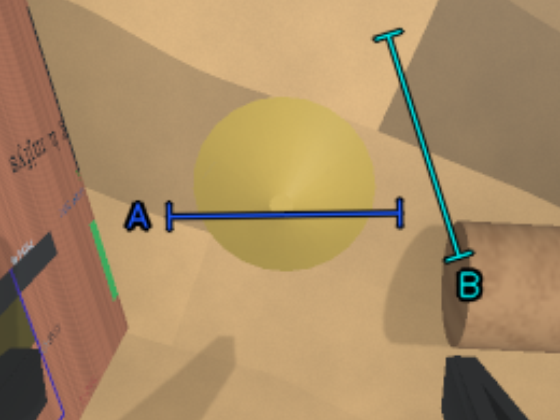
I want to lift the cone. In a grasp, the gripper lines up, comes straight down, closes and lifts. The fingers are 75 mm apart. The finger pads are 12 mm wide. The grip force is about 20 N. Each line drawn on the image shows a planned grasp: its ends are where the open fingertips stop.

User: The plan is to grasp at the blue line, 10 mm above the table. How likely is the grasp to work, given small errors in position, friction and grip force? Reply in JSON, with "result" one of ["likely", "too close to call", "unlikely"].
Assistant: {"result": "unlikely"}
